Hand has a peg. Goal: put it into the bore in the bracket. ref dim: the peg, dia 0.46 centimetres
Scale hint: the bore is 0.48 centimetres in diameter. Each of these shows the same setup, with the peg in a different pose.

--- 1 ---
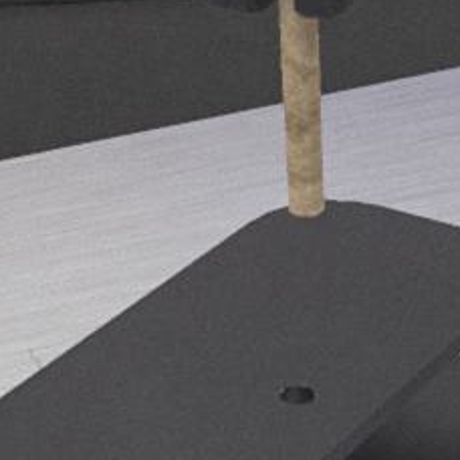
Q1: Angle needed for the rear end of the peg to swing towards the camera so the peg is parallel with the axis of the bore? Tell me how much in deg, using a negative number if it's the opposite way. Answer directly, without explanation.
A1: 0.0

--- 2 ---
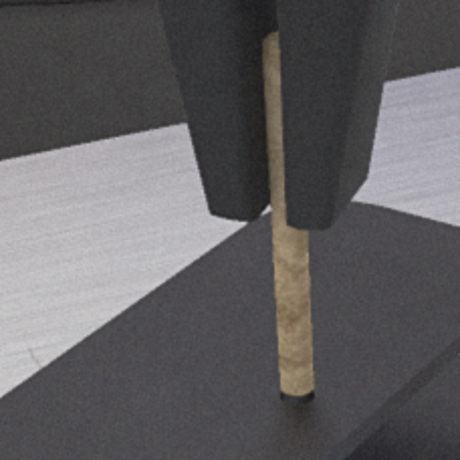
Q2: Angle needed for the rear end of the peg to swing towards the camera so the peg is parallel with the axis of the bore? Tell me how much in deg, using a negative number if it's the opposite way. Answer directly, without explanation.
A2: 0.0
